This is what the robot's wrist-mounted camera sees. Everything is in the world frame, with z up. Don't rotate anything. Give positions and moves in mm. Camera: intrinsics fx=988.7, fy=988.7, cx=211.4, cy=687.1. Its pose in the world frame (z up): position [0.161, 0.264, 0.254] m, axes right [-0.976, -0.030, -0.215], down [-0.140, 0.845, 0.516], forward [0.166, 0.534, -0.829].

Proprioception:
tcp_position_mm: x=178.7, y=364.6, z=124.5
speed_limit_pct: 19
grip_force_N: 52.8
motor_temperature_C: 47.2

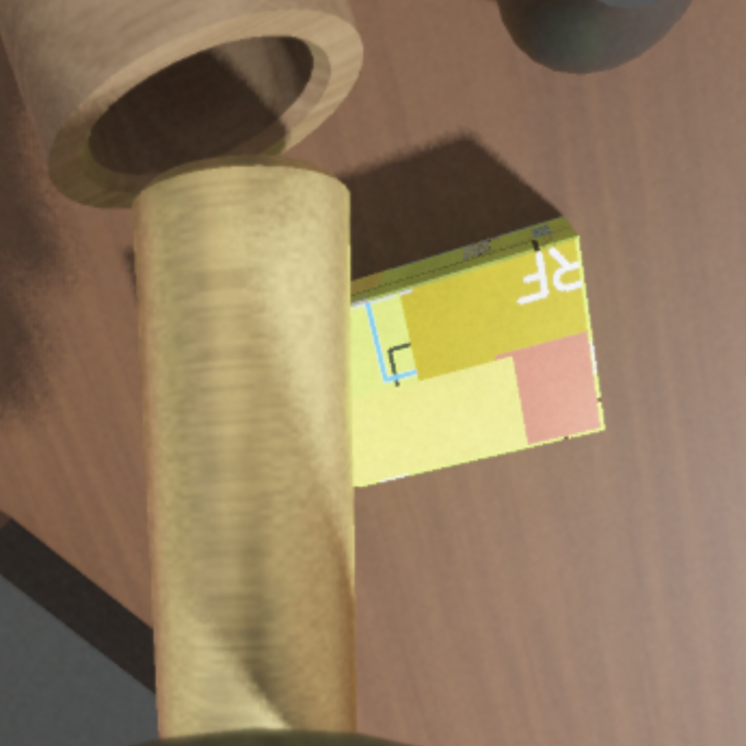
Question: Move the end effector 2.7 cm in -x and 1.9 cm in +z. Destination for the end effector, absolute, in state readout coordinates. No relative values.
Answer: x=151.7, y=364.6, z=143.5
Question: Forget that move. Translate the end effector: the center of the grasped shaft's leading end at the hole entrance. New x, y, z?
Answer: x=184.0, y=356.6, z=124.1
